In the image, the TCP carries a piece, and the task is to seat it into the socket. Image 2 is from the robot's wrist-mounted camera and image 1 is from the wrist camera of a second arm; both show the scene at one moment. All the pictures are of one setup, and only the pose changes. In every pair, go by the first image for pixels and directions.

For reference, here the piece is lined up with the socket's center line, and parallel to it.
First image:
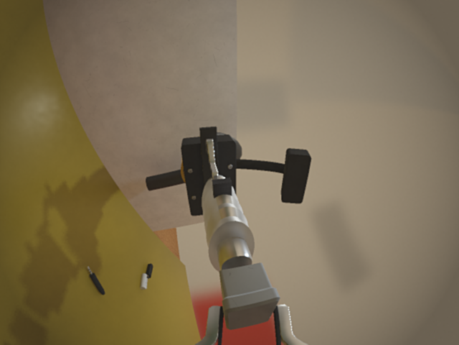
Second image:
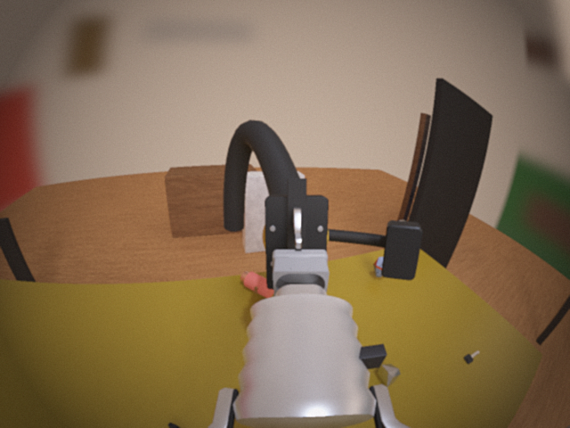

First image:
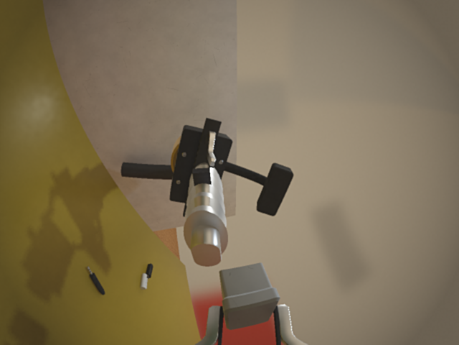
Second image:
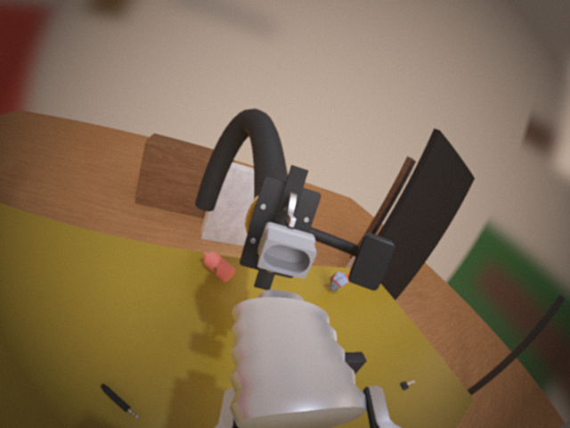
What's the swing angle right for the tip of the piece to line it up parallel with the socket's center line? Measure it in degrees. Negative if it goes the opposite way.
6
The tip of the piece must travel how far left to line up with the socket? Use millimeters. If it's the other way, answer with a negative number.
-17.1
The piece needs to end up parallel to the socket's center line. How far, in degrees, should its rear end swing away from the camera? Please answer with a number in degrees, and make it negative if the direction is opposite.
5
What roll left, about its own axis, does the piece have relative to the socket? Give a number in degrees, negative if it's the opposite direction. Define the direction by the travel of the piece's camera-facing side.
1
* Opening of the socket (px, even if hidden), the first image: [240, 282]
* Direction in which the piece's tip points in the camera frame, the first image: [0.10, 0.52, -0.85]
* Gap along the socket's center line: 23.7 mm

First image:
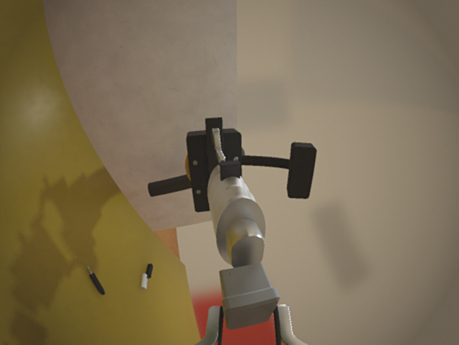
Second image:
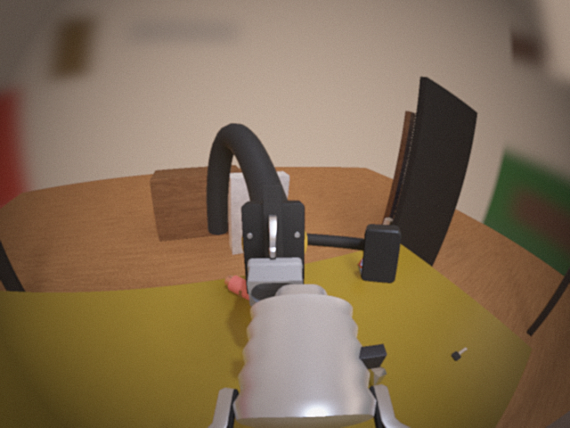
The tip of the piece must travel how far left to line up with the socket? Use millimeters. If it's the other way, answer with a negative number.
8.8
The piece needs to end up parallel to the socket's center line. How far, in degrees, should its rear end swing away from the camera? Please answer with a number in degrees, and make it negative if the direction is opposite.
-4
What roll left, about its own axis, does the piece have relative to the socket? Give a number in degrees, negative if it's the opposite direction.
0
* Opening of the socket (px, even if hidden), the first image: [240, 282]
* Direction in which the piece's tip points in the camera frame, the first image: [0.19, 0.37, -0.91]
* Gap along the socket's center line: 7.9 mm

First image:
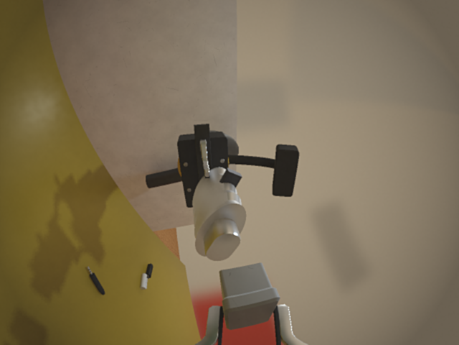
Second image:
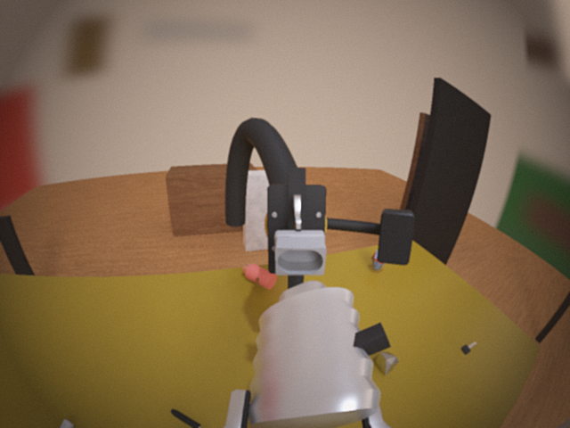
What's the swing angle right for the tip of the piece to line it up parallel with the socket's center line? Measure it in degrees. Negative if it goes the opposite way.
0
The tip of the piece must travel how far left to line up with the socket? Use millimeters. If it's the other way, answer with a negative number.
-5.2
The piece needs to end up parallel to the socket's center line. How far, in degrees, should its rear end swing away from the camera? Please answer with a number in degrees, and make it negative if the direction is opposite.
0
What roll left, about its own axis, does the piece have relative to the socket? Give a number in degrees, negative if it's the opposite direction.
-30
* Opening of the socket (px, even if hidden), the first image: [240, 282]
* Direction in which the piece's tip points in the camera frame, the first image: [0.20, 0.43, -0.88]
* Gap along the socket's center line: 27.8 mm

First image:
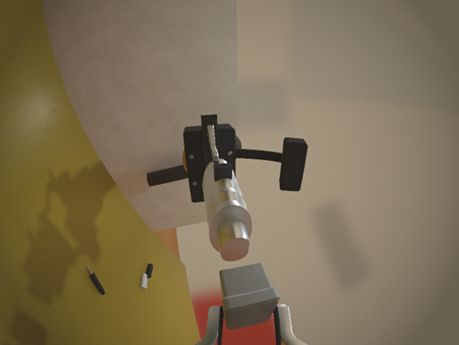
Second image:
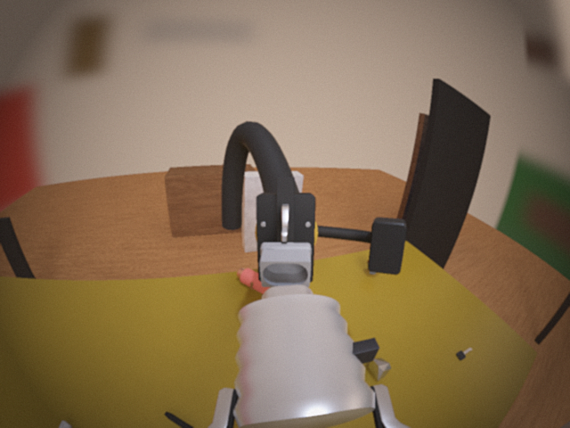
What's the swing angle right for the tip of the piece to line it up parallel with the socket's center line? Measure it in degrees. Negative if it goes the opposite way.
2
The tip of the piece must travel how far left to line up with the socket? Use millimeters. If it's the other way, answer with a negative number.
2.4
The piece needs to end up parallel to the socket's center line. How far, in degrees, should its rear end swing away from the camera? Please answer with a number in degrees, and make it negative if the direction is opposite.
7
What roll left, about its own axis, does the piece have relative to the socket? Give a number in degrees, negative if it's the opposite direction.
0
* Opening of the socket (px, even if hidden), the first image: [240, 282]
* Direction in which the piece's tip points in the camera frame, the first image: [0.19, 0.53, -0.82]
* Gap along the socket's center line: 23.6 mm

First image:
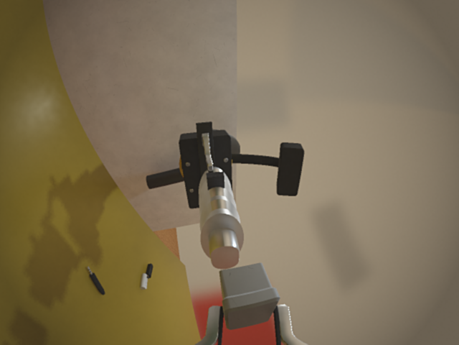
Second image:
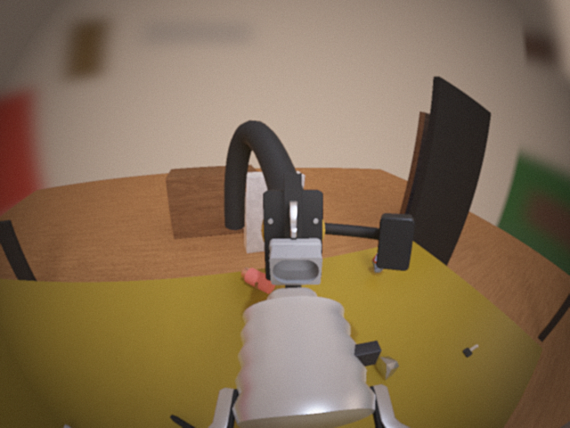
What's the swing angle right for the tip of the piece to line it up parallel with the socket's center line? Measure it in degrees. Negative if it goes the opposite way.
3
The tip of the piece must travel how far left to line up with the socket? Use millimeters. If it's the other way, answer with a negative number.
-5.4
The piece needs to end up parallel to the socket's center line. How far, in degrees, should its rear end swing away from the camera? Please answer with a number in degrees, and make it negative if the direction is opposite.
4
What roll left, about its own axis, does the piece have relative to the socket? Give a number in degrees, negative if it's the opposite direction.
1
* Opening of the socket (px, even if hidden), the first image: [240, 282]
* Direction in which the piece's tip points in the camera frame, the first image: [0.15, 0.50, -0.85]
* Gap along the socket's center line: 21.4 mm
